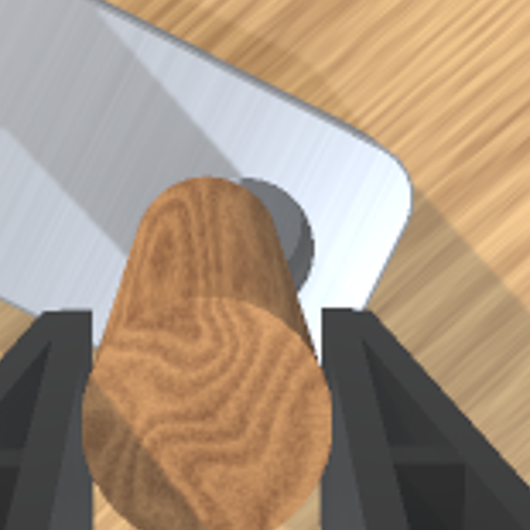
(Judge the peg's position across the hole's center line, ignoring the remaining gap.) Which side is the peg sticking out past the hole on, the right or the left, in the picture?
left

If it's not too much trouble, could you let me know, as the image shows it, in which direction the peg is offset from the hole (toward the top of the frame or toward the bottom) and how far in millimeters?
Toward the top of the frame, 1.0 mm

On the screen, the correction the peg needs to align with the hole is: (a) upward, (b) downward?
(b) downward

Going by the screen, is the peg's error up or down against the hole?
The error is up on the screen.
